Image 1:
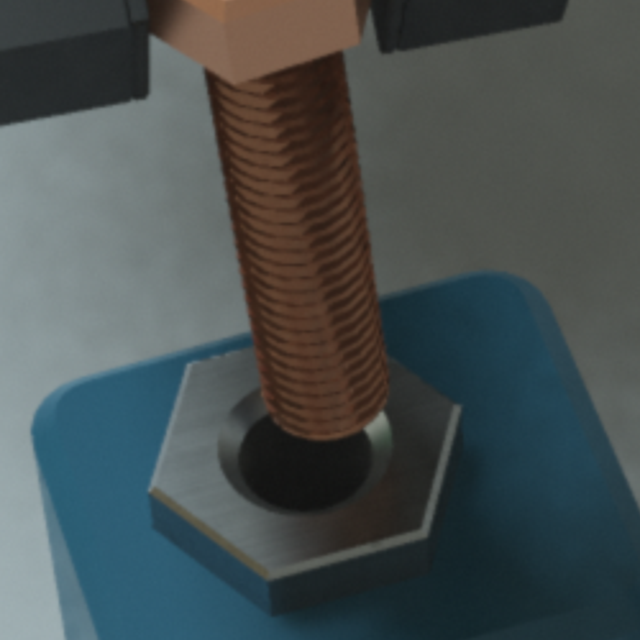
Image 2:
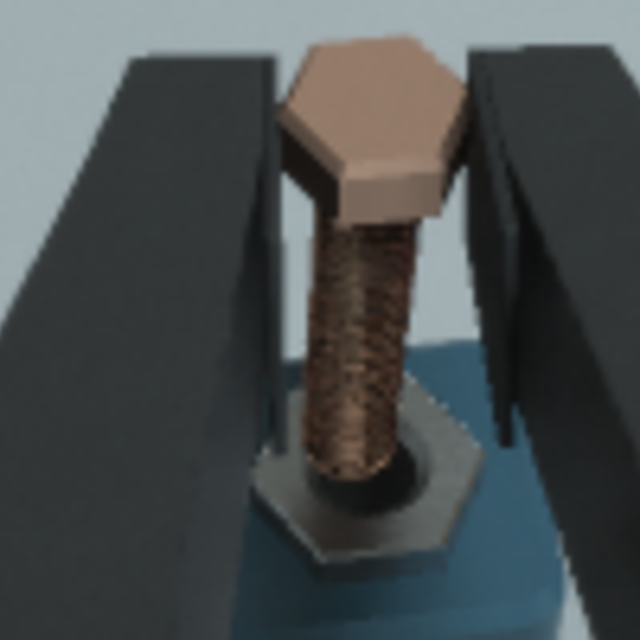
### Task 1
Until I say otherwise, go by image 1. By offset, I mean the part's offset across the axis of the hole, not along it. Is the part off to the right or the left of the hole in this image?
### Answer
The right

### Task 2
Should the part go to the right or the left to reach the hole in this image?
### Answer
The left

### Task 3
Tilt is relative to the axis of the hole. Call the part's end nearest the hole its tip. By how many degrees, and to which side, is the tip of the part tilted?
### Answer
2.7° to the right

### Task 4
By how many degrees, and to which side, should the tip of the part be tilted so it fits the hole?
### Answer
2.7° to the left

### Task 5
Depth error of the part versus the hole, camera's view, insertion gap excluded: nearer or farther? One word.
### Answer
farther
